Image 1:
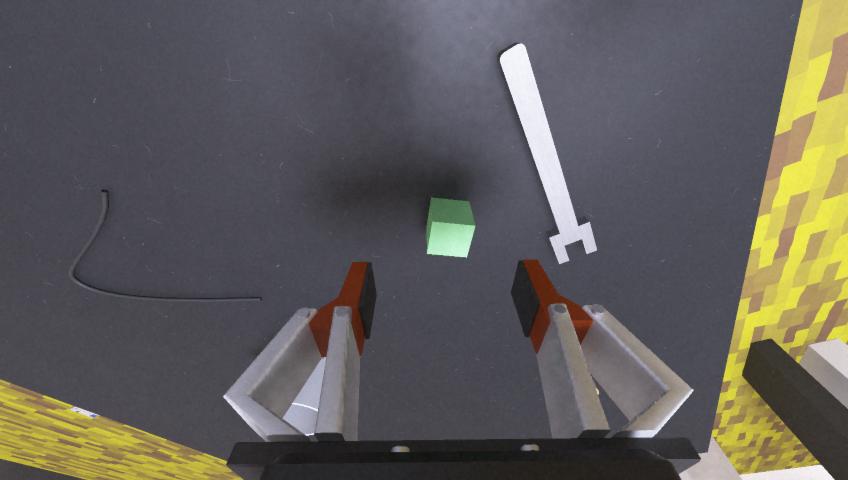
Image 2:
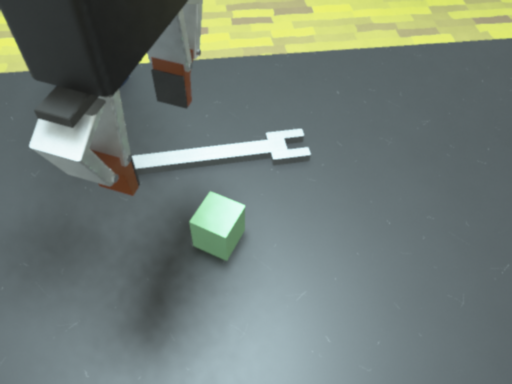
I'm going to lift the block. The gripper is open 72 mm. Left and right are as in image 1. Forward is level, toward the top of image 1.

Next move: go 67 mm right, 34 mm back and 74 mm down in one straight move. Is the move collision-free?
Yes
